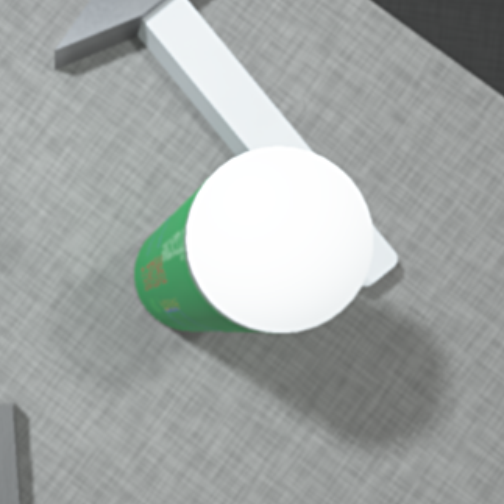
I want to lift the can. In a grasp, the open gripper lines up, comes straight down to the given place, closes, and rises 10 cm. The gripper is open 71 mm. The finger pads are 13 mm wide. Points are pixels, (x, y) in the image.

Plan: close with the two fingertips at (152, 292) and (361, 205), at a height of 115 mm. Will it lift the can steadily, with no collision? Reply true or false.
true
